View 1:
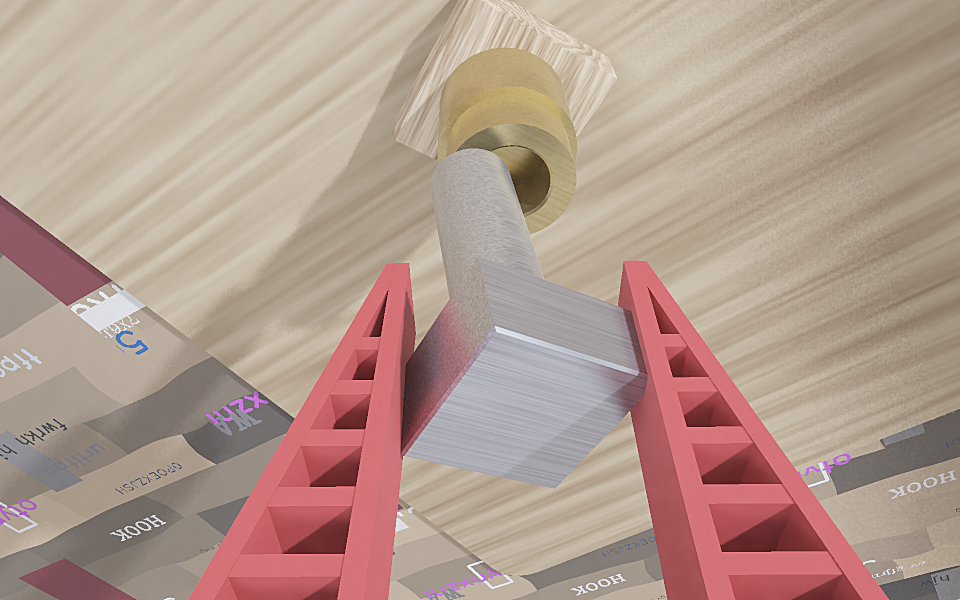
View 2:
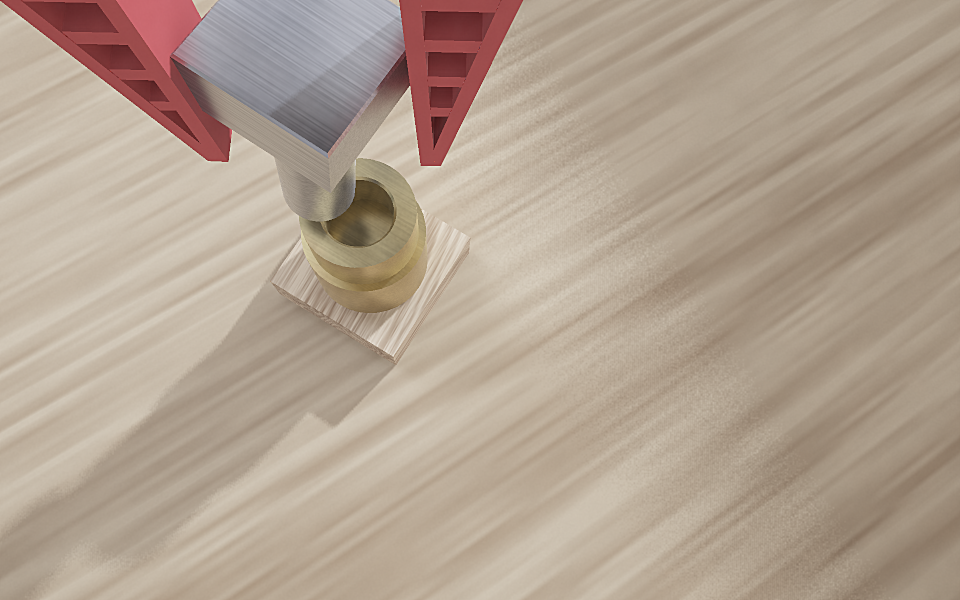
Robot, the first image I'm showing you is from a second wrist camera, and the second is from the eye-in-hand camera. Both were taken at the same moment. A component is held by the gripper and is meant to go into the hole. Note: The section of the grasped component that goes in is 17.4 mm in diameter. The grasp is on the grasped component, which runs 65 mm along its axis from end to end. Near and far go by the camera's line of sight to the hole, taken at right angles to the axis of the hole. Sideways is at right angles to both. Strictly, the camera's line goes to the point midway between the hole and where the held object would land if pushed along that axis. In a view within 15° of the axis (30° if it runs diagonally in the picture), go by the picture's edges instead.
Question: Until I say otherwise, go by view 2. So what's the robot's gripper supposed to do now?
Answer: Swing the component's tail end 6° to the left and 5° away from the viewer, pivoting on its tip. Shift the component 7 mm to the right and 7 mm toward the viewer. Then slide it straight in.
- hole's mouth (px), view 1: (510, 183)
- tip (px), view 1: (470, 184)
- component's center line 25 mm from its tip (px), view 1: (488, 255)
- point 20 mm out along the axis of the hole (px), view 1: (516, 234)
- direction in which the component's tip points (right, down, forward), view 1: [-0.15, -0.66, 0.74]
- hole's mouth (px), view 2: (358, 211)
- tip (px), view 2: (319, 187)
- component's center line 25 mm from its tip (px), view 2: (314, 144)
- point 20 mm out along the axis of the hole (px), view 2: (348, 178)
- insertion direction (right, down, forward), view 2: [-0.05, 0.26, 0.96]
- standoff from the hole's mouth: 6 mm
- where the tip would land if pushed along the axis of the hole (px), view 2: (322, 197)
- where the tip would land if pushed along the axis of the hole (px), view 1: (470, 170)

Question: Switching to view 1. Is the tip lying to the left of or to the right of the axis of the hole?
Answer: left

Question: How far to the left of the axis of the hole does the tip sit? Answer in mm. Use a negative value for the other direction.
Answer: +9
